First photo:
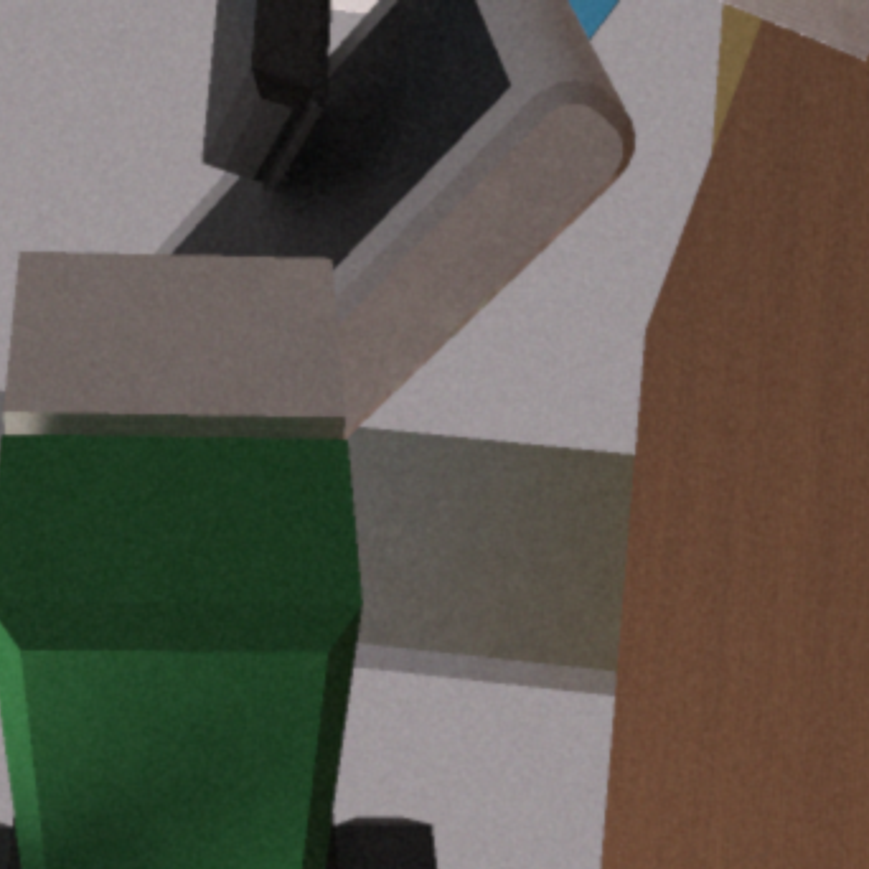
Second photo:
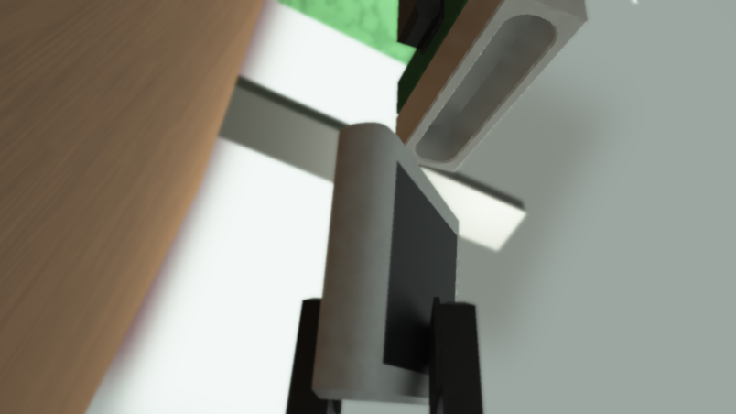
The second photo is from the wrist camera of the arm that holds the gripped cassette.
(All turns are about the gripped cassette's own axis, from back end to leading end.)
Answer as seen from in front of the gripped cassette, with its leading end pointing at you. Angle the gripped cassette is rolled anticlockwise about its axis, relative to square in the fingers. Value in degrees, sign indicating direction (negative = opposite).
-20

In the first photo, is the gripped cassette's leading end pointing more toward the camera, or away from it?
Toward

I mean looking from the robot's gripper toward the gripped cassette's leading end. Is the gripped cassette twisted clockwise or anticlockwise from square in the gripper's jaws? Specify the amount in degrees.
Anticlockwise, 20 degrees

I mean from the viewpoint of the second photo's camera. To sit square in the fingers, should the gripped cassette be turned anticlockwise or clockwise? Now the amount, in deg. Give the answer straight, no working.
Clockwise, 20 degrees
